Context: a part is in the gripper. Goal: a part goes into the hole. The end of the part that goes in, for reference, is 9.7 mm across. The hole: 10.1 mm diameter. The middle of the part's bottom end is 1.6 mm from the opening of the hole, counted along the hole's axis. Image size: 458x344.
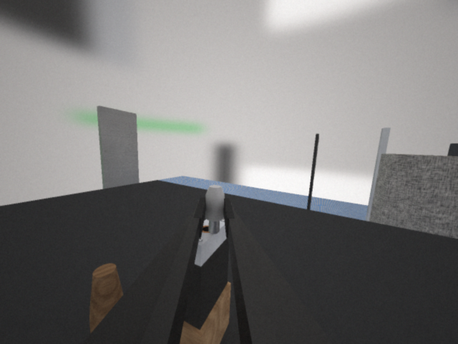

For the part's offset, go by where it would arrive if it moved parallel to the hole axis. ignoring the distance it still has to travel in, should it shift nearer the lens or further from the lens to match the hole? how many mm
further from the lens, 9.0 mm

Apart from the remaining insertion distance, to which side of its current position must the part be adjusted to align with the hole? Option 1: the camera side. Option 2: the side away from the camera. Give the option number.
2

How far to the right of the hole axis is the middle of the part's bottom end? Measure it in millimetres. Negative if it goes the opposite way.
6.2

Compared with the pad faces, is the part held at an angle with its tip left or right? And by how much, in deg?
0.2° right
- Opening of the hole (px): [207, 229]
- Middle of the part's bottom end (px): [214, 232]
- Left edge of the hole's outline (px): [201, 229]
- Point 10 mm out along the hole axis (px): [207, 219]
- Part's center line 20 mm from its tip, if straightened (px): [214, 210]
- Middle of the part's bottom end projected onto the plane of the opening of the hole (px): [213, 233]
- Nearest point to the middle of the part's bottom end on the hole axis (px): [207, 227]
